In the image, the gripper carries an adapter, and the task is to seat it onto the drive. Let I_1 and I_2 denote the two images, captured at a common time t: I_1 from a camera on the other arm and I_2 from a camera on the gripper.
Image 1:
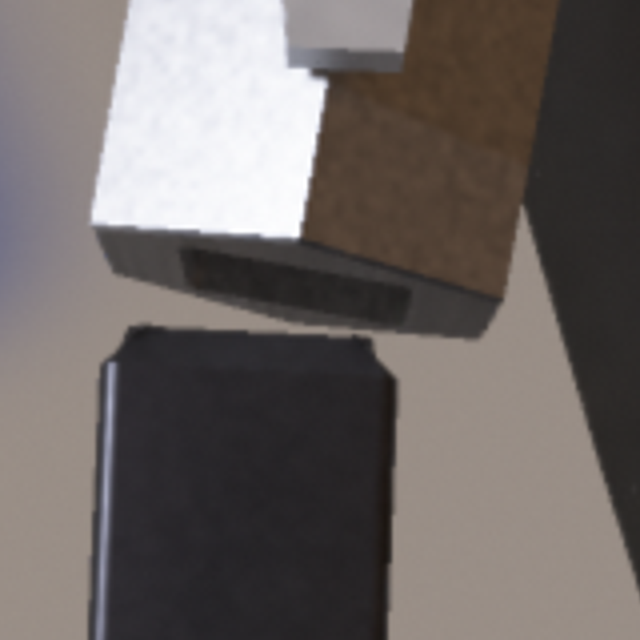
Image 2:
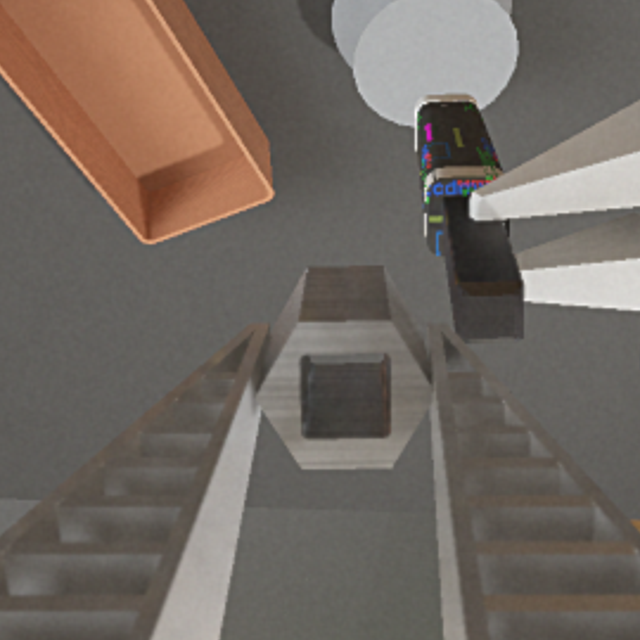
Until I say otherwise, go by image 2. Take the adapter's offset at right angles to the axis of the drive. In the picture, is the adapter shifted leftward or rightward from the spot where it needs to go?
It's shifted leftward.
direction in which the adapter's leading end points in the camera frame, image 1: [-0.18, 0.98, 0.01]
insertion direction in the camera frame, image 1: [-0.04, 1.00, -0.03]
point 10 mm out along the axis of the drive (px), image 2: (496, 341)
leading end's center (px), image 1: (295, 288)
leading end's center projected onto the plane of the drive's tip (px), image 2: (348, 307)

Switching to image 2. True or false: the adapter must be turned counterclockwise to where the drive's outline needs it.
True

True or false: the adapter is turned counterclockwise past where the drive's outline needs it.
False
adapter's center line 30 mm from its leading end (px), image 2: (345, 392)
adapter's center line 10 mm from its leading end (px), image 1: (327, 113)
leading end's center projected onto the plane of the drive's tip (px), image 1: (289, 439)
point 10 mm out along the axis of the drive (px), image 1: (258, 127)

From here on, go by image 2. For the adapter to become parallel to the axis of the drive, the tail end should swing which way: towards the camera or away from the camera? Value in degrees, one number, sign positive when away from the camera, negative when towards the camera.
8

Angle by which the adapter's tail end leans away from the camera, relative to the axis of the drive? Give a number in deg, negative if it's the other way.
-8
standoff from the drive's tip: 9 mm

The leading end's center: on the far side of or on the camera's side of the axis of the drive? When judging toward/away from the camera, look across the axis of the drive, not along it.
camera's side

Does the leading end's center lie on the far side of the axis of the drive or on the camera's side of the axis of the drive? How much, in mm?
camera's side, 4 mm
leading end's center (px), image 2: (346, 328)
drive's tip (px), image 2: (491, 317)
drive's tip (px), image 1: (248, 350)
